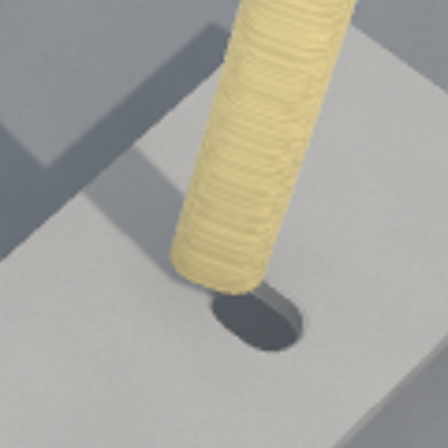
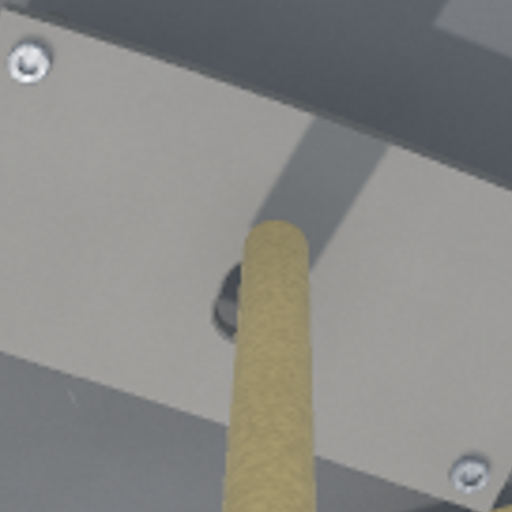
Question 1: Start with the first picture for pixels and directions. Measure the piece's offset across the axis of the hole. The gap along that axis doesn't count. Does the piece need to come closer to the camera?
Yes.
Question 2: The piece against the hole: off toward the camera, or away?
away
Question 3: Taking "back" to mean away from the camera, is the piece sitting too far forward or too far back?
too far back
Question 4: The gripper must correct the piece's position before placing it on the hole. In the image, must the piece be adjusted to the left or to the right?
To the right
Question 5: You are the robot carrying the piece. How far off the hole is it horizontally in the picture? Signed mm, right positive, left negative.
-6.4 mm
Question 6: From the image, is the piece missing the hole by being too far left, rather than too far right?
Yes
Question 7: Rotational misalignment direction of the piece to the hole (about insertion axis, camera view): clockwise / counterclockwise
counterclockwise
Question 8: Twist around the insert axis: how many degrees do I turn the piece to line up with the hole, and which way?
21°, clockwise
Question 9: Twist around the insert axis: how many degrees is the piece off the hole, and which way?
21°, counterclockwise
